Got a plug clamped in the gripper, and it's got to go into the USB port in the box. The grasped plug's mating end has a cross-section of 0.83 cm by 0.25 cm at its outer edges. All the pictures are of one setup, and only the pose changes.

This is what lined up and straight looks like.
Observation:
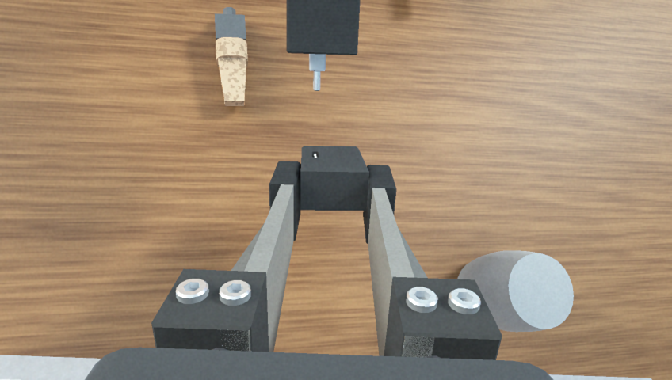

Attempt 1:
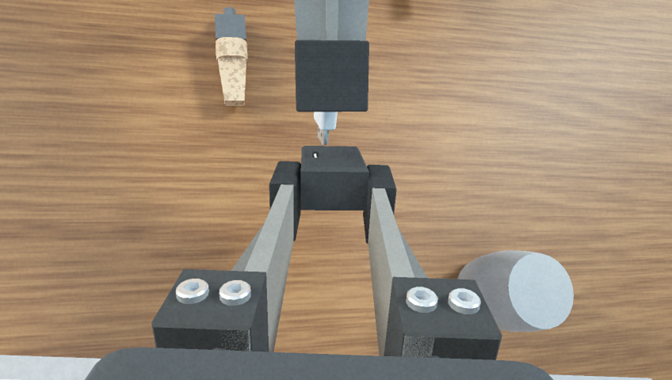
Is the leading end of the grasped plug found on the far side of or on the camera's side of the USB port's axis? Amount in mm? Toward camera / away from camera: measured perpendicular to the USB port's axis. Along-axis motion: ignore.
camera's side, 2.3 mm

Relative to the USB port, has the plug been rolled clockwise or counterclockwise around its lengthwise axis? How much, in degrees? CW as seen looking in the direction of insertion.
counterclockwise, 14°

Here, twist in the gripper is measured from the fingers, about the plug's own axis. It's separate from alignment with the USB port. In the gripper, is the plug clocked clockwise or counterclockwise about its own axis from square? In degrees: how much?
counterclockwise, 15°

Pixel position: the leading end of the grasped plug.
x=322, y=140

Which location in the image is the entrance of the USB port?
x=315, y=154

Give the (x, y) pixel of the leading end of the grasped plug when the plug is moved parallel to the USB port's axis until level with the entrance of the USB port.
x=322, y=156

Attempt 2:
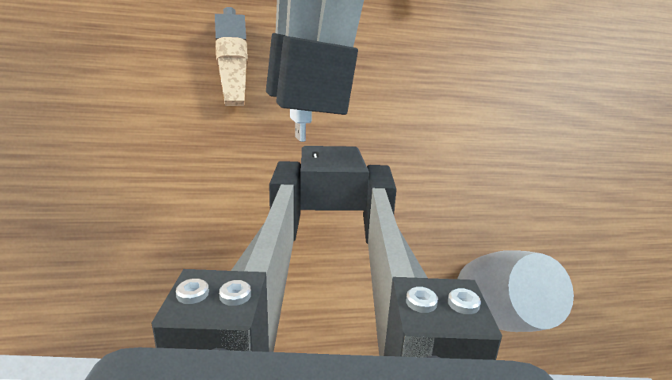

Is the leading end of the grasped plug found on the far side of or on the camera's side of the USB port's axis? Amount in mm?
camera's side, 6.2 mm

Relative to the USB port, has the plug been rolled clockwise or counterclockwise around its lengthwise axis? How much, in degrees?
counterclockwise, 14°

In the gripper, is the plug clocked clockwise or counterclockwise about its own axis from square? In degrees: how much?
0°

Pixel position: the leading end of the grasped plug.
x=300, y=139

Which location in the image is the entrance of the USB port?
x=315, y=154

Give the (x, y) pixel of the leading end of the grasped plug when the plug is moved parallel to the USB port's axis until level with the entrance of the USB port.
x=300, y=158

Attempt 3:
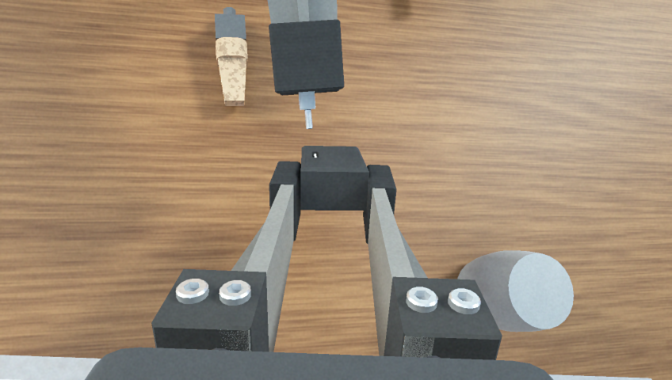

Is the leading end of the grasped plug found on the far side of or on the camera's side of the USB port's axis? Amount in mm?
camera's side, 3.7 mm

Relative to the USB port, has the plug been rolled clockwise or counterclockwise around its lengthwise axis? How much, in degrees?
0°

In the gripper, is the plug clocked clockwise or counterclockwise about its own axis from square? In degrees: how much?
0°

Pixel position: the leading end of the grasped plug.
x=309, y=128

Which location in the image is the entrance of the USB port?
x=315, y=154

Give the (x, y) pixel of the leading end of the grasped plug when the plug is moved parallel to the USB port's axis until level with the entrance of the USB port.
x=309, y=156

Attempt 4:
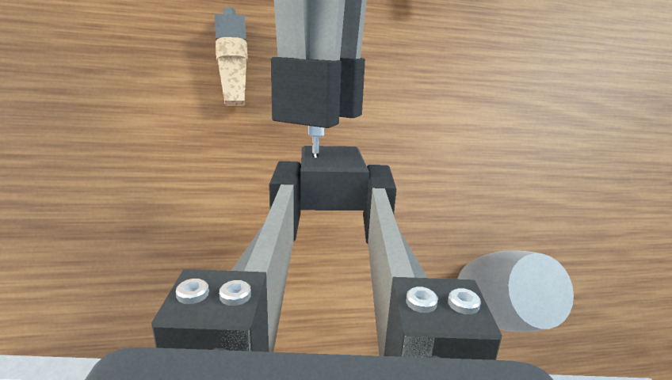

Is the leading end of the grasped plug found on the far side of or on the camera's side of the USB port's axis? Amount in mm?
0.0 mm

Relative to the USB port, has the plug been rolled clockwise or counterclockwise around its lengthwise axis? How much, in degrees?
0°

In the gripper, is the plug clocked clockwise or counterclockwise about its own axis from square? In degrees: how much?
counterclockwise, 29°

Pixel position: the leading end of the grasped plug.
x=315, y=151

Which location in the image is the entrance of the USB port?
x=315, y=154

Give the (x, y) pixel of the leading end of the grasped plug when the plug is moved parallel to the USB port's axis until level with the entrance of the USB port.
x=315, y=154

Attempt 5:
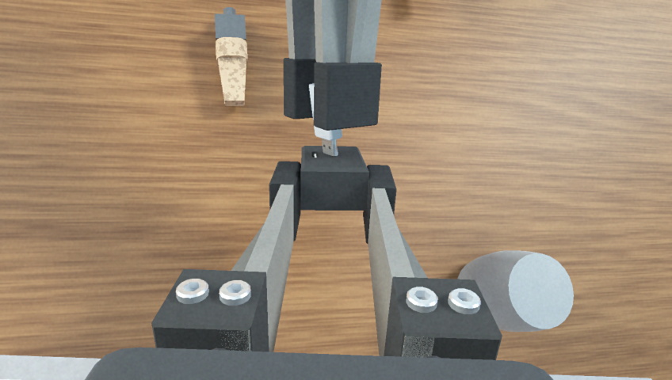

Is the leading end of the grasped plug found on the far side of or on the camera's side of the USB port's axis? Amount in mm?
camera's side, 0.7 mm

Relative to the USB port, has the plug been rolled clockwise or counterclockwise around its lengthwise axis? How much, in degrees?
counterclockwise, 31°

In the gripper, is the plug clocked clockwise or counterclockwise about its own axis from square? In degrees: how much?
0°

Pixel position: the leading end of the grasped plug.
x=330, y=154

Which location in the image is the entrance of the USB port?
x=315, y=154

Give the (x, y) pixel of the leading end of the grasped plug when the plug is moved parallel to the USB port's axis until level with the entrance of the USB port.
x=330, y=155
